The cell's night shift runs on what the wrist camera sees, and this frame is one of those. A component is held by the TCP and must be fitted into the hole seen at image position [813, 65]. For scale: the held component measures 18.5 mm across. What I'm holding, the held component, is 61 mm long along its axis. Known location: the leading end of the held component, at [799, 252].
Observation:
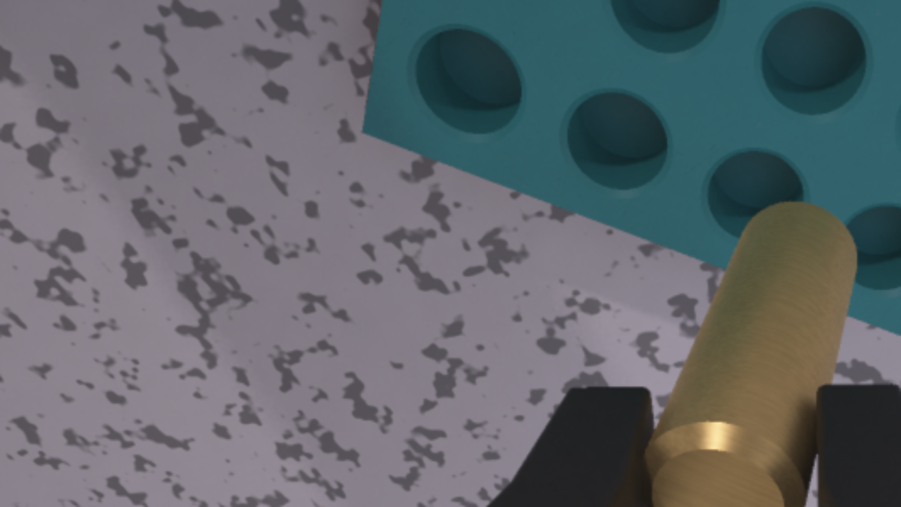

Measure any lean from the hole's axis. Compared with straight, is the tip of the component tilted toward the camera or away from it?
The tip is tilted 2° away from the camera.
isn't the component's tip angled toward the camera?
no
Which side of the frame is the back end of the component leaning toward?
Left
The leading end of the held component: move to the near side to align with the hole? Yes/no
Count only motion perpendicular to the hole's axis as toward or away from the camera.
Yes
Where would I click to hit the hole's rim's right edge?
[866, 64]
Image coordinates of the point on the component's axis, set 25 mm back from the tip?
[772, 333]
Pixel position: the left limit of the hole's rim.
[760, 65]
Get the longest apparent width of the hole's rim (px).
108
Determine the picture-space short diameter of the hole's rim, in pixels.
105
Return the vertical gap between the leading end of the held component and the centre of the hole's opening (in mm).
50
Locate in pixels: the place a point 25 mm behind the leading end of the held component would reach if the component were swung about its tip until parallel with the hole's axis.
[798, 340]
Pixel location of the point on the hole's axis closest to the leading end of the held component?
[816, 177]
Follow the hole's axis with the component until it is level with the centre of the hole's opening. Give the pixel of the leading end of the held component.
[799, 130]
